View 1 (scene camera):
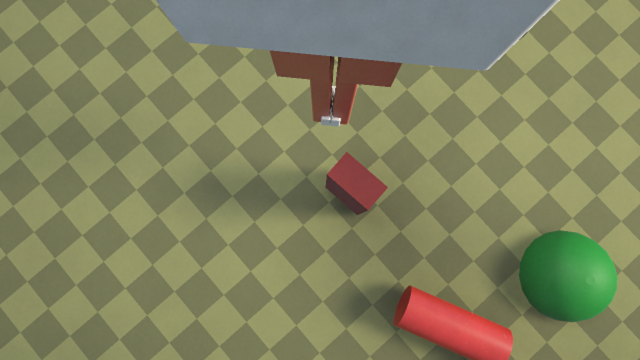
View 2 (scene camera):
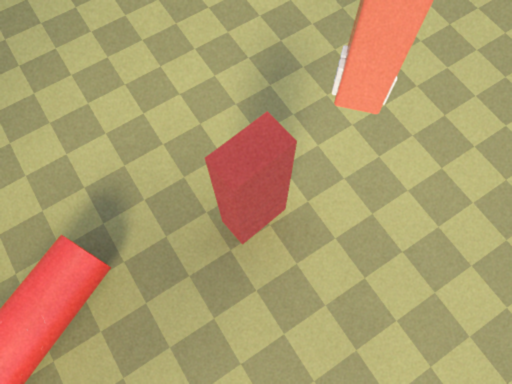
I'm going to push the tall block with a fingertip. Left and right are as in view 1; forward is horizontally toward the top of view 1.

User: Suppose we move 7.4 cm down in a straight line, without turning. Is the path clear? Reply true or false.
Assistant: true
